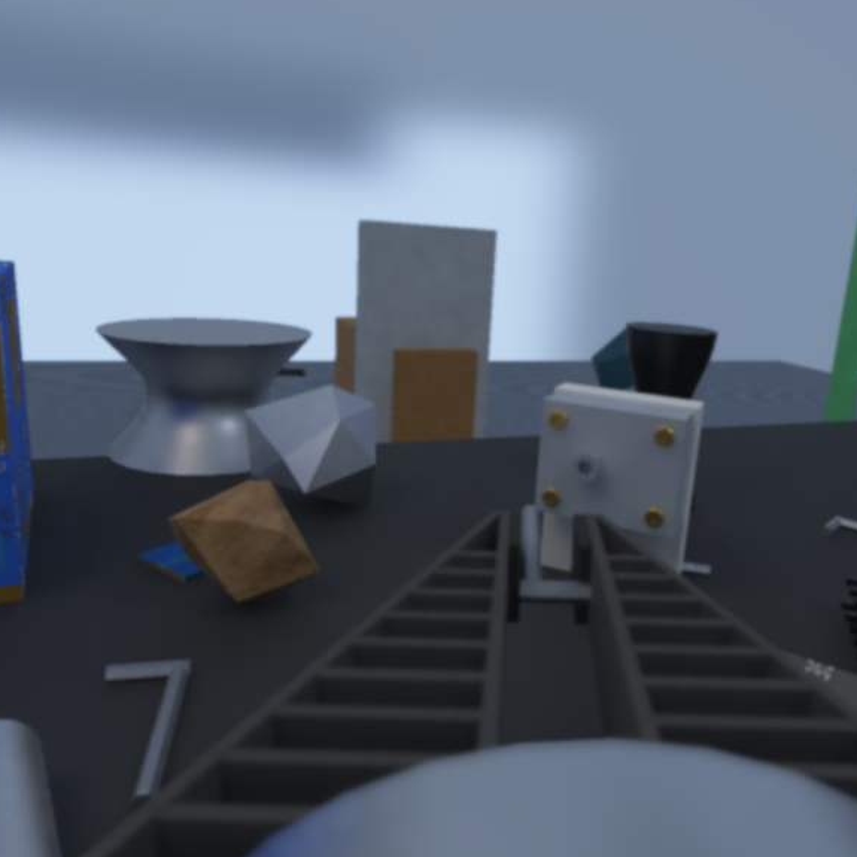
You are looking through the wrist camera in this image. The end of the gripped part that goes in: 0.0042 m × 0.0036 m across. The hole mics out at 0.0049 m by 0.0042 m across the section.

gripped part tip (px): (530, 511)
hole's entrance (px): (584, 467)
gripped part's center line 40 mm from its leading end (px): (531, 581)
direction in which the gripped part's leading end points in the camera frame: [0.01, -0.23, 0.97]
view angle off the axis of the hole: 22°
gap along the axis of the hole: 43.8 mm
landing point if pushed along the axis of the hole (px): (582, 468)

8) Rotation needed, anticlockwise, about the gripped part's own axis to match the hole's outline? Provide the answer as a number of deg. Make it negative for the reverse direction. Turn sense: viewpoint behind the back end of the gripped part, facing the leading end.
-3

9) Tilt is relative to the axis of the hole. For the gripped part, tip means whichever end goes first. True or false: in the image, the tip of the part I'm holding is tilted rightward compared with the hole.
False

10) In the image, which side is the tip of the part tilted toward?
Left

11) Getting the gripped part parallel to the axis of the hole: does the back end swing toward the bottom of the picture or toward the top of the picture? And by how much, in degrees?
up, 1°
